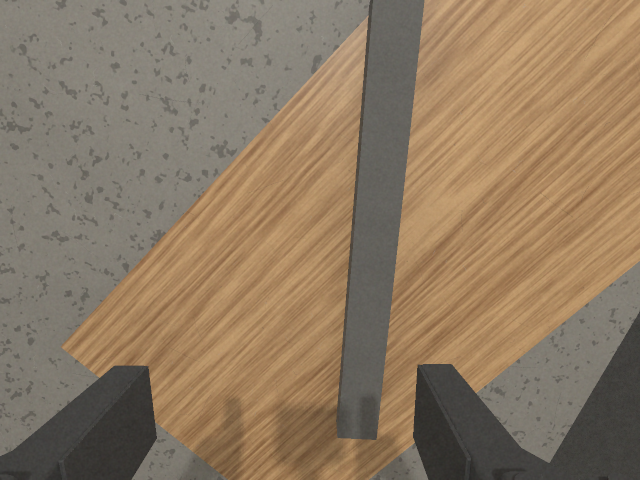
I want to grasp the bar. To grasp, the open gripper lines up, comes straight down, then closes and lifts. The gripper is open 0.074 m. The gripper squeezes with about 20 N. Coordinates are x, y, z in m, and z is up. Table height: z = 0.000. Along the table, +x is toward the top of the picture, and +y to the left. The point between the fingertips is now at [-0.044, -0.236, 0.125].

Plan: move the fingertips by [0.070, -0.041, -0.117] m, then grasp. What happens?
It's held firmly, and lifts cleanly.
